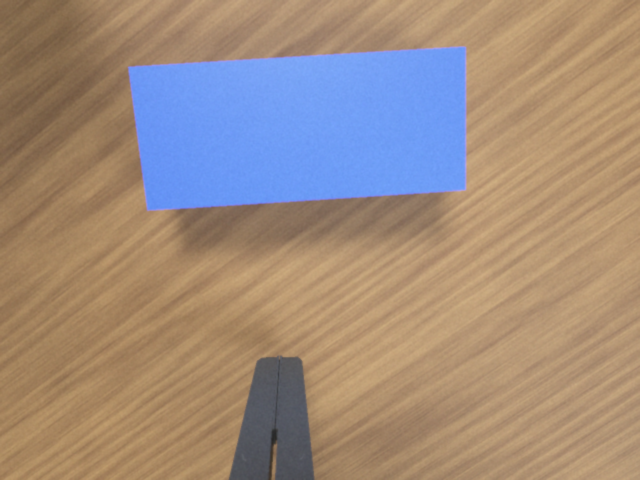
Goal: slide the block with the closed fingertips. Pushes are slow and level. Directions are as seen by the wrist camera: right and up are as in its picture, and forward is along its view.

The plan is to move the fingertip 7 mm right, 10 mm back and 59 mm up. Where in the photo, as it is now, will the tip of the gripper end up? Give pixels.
(304, 156)

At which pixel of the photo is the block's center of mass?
(303, 133)

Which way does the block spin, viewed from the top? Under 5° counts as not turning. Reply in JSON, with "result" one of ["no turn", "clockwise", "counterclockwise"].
{"result": "no turn"}
